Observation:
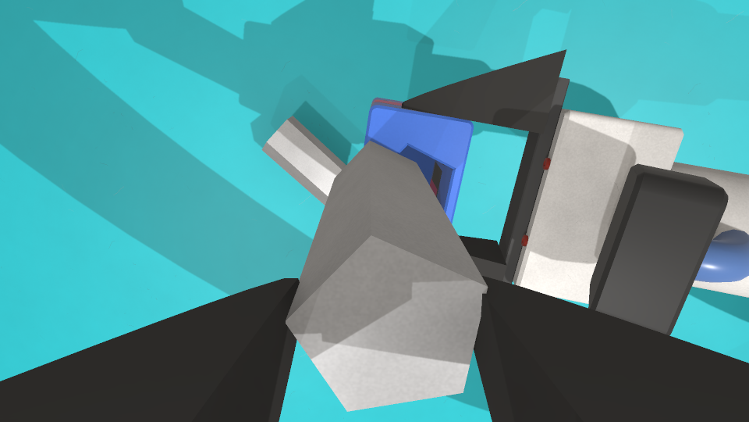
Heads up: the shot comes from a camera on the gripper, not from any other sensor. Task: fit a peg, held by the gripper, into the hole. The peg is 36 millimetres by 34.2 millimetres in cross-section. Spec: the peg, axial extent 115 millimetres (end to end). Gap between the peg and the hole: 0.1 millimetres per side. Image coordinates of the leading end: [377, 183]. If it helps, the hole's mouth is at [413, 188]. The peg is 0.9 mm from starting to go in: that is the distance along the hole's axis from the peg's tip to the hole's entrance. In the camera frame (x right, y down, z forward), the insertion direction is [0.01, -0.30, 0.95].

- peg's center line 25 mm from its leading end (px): [379, 198]
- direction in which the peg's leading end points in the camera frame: [-0.01, -0.30, 0.95]
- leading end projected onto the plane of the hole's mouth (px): [377, 182]
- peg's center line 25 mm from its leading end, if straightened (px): [377, 198]
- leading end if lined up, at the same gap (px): [413, 189]
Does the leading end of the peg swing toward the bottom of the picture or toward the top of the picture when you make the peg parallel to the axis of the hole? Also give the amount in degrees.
0°
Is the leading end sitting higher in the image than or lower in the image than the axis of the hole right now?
higher
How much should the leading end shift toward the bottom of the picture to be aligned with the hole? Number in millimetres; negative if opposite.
2.6
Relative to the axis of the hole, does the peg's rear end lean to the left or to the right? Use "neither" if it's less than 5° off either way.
neither
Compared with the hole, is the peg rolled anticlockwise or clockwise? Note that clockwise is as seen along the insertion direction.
anticlockwise
